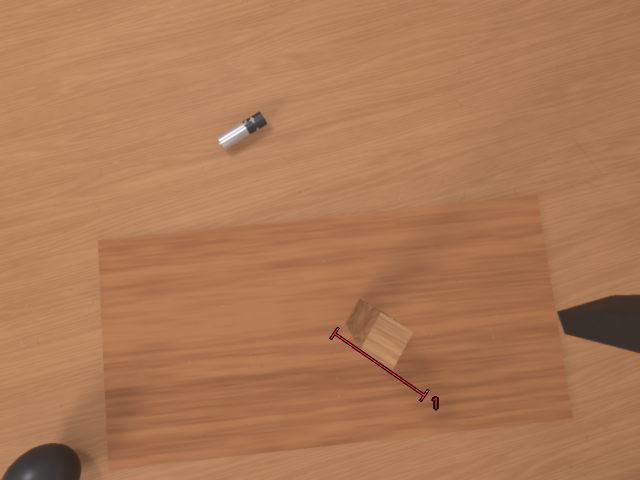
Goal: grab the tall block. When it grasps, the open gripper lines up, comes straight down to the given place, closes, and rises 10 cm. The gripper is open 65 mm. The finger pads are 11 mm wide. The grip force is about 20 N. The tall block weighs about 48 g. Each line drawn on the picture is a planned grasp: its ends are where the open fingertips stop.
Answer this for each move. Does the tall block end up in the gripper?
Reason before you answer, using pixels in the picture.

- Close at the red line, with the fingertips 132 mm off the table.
Open fingertips: (334, 333) and (424, 395)
Way in: clear.
Between the pads: nothing. They close 11 mm short of it.
Answer: No
